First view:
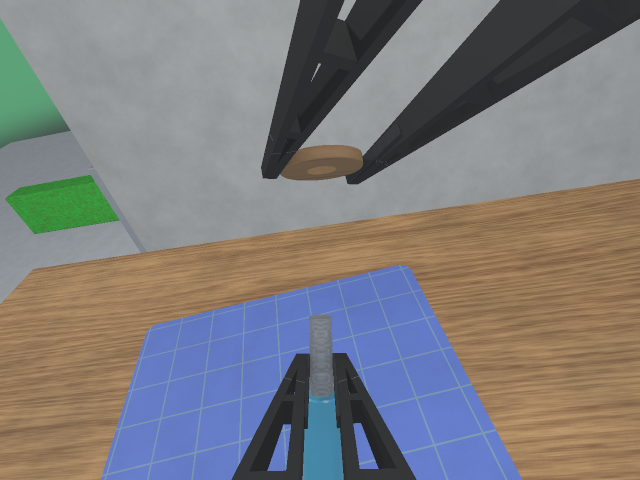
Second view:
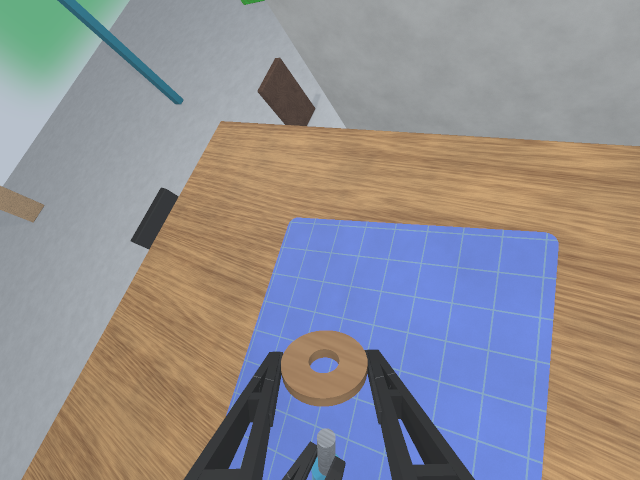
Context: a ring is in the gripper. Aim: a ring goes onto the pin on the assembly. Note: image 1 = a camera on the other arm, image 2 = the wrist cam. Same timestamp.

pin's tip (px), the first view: (320, 316)

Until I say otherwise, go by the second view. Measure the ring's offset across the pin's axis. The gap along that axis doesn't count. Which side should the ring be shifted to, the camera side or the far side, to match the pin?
The far side, 2.5 mm.

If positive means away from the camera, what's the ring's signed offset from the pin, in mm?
-2.5 mm
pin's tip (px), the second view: (326, 437)
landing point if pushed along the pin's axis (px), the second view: (326, 443)
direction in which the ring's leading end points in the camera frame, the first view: [0.10, 0.99, -0.08]
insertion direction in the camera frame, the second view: [0.02, 0.82, 0.57]
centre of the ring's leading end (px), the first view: (321, 170)
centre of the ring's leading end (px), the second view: (324, 369)
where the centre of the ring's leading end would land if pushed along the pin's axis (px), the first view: (323, 318)

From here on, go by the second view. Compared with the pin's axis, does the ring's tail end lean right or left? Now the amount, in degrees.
2 degrees left

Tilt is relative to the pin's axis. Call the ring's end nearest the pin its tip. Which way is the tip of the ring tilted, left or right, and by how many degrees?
Right, 2 degrees
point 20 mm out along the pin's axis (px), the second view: (325, 414)
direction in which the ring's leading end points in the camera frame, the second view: [0.05, 0.88, 0.47]

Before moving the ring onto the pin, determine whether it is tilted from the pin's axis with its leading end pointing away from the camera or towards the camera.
towards

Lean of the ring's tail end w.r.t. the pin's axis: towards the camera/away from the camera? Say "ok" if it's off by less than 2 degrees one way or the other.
away
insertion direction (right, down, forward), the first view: [0.02, 1.00, 0.00]
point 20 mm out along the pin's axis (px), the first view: (319, 264)

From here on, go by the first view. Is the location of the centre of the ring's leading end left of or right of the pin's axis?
right

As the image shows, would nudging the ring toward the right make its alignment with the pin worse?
Yes
